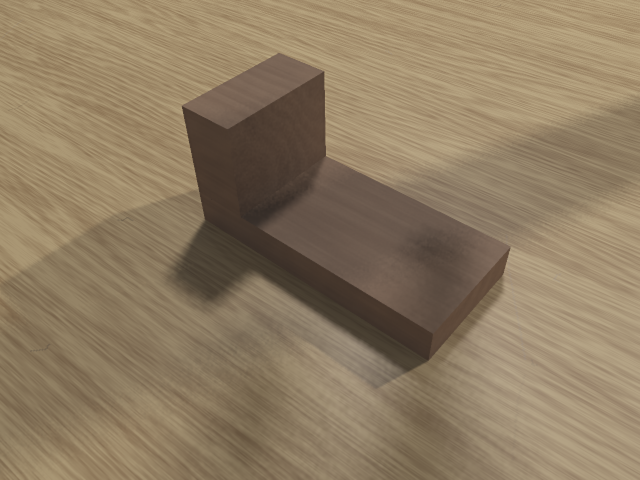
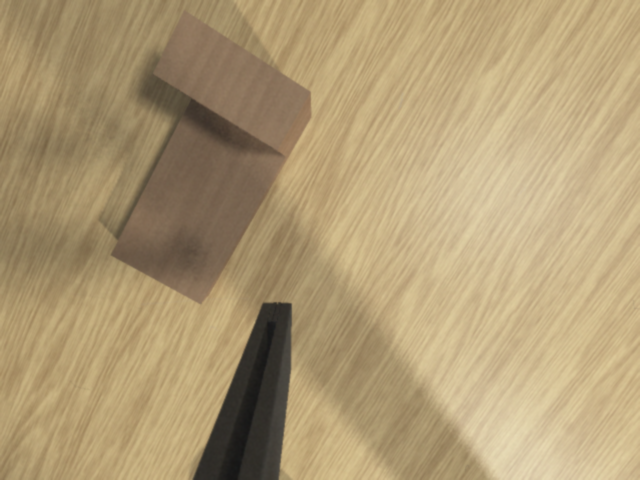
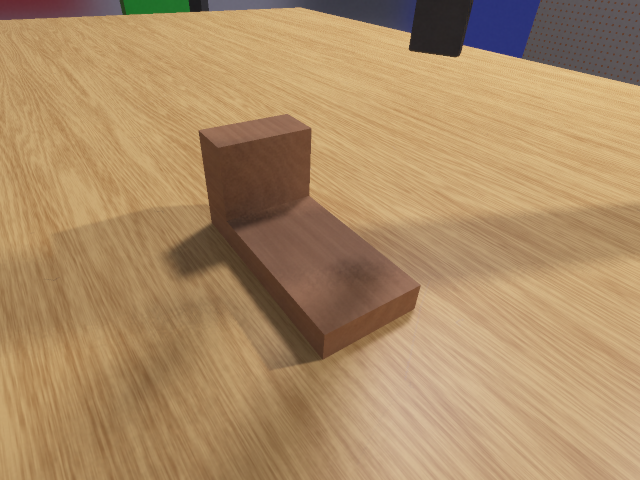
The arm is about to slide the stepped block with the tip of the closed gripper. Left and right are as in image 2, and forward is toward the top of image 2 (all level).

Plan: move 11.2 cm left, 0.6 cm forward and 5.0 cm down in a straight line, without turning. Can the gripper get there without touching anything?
Yes.
